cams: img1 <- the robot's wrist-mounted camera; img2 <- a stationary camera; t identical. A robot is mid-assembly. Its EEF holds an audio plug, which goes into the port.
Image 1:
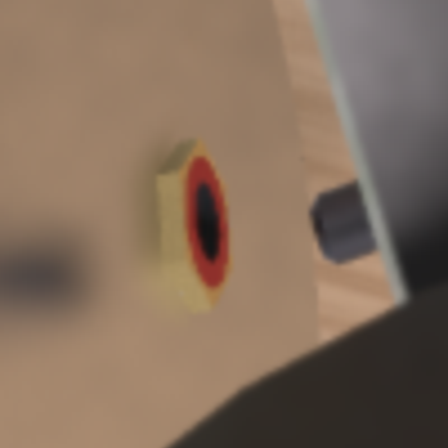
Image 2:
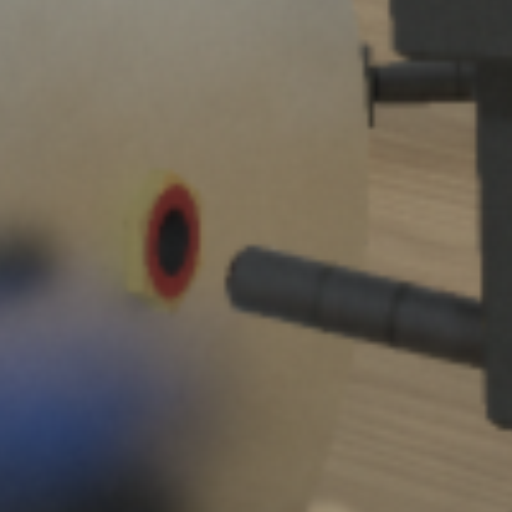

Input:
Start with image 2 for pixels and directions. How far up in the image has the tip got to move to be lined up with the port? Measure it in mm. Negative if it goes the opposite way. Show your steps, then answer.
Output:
Tip at (234, 275), port at (172, 241)
Gap along the axis ≈ 8.4 mm
Pushed straight in, it lands at (156, 268)
Its miss has a component of 28.2 px down in the image
Scale that way ≈ 10.53 px/mm
Offset = 28.2 / 10.53 = 2.7 mm
Final answer: 2.7

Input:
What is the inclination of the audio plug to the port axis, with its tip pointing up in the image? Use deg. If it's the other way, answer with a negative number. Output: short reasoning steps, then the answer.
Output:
Tip at (234, 275)
20 mm back along its center line: (432, 323)
If it were straight, that would be at (426, 291)
The difference has a component of 31.5 px down in the image
At about 10.84 px/mm, that's 31.5 / 10.84 = 2.9 mm
Its back end leans asin(2.9 / 20) = 8° that way, so its tip points up in the image
Final answer: 8

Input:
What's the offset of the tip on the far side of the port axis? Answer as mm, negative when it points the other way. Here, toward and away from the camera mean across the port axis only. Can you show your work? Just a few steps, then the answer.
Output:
Image 2: tip at (234, 275), port at (172, 241)
Image 1: tip at (317, 233), port at (207, 221)
Let g be the gap along the axis, d the offset away from image 2's camera, and s the offset downward in image 2
s ≈ 2.7 mm
In image 2 it looks 6.1 mm out along the axis: 0.89 g + 0.46 d = 6.1
In image 1 it looks 2.6 mm across the axis (down is positive): -0.99 d - 0.13 s = 2.6
Solving: g = 8.4 mm, d = -3.0 mm
Final answer: -3.0

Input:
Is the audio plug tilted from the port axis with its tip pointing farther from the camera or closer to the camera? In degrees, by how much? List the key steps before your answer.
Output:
If it were straight, the audio plug would be seen about 63° from end-on
It's seen about 71° from end-on
Its back end leans 71 - 63 = 8° farther from the camera, so its tip points closer to the camera
Final answer: 8° closer

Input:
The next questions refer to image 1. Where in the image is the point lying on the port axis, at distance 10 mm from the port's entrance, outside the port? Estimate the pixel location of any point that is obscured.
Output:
(323, 200)

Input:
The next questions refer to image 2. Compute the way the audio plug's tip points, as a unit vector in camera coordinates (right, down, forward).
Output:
[-0.92, -0.18, 0.36]

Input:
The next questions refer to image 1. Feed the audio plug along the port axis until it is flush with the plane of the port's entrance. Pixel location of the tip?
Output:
(221, 251)

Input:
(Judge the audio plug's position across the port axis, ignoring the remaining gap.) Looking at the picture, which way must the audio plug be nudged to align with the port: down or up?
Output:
Up

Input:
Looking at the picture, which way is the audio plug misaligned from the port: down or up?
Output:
Down
